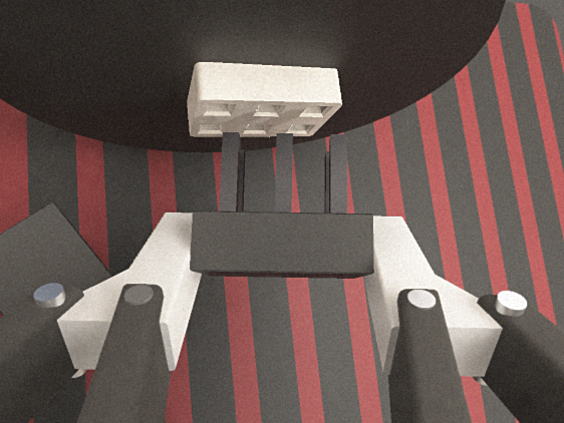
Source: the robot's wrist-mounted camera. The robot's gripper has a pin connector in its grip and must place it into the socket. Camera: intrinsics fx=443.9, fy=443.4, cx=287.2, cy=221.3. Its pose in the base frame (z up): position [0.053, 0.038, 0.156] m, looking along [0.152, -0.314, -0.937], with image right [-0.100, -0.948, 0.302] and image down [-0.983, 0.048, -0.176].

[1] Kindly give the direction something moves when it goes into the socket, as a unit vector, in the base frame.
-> [1.00, 0.01, 0.00]
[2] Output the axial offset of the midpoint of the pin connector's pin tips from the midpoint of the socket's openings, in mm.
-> 8 mm
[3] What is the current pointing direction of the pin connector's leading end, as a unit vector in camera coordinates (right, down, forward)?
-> [0.02, -0.99, 0.16]
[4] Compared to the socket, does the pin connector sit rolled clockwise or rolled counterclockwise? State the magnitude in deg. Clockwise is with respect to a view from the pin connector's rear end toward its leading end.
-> counterclockwise, 17.6 deg
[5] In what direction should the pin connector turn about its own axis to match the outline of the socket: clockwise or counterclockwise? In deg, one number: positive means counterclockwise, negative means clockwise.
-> -17.6
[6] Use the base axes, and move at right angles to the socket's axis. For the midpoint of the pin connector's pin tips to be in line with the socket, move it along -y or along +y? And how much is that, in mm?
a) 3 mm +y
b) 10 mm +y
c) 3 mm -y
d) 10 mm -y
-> a
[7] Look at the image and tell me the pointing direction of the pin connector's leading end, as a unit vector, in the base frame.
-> [0.99, -0.12, 0.02]
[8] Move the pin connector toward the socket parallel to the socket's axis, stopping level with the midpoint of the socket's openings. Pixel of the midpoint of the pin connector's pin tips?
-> [281, 111]
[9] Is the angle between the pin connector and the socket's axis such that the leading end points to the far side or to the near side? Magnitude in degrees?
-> far side, 1.0 deg
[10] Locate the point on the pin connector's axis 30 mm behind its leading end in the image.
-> [282, 270]
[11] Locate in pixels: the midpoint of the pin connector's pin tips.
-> [284, 145]
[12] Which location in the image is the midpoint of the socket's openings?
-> [263, 120]
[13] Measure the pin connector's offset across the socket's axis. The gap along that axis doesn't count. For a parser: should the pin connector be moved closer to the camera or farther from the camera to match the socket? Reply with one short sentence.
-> It should be moved farther from the camera.
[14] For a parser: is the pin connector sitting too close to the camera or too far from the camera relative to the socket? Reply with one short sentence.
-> It is too close to the camera.
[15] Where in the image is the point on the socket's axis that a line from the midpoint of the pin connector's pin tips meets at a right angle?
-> [266, 152]
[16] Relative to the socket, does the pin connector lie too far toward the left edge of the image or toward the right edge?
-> It lies too far toward the right edge.
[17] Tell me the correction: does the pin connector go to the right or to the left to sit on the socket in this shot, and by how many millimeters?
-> To the left, 5 millimeters
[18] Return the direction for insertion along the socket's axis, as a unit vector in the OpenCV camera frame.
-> [-0.11, -0.98, 0.15]
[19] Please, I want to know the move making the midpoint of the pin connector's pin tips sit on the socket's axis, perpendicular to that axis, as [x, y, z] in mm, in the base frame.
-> [0.0, 3.0, -5.6]
